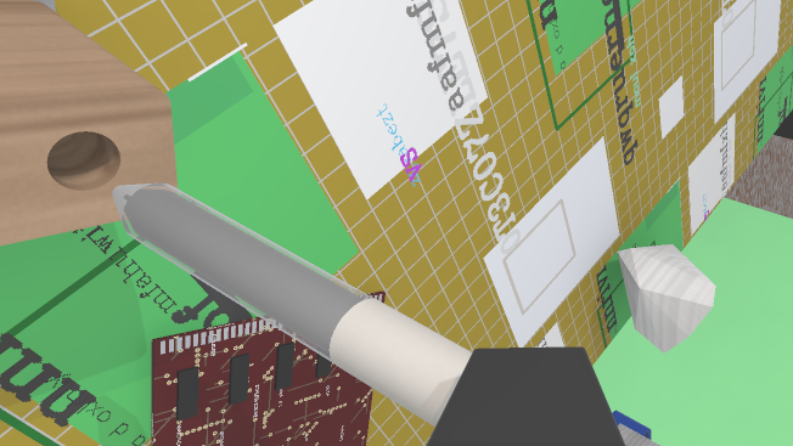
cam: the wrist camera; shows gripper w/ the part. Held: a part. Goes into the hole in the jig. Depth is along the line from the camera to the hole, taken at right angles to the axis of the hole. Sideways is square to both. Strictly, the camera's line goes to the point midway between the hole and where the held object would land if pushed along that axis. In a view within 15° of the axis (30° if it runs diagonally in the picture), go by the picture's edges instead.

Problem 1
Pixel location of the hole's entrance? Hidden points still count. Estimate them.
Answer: (85, 161)

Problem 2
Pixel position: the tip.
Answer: (120, 192)

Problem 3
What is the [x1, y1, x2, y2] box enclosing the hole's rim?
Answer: [47, 131, 120, 190]

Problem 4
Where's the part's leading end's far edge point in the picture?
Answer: (125, 197)

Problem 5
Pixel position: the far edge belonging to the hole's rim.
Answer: (107, 182)

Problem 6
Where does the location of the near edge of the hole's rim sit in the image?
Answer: (61, 138)

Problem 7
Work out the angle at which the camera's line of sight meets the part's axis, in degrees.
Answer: 37°

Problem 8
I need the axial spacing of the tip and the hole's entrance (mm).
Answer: 11.4 mm

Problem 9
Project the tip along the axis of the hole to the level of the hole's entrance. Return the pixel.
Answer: (85, 159)

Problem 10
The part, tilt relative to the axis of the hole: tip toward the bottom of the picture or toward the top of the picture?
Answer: down

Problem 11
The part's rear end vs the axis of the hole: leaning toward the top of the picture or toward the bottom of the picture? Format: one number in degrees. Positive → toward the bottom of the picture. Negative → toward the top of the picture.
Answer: -8

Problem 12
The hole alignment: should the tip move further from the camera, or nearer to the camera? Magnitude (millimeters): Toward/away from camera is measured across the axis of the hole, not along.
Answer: further, 0.3 mm

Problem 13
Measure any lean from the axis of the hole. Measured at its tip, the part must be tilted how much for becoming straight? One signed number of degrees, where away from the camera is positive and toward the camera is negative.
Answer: +2°

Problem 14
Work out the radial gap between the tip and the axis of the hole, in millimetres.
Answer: 0.3 mm
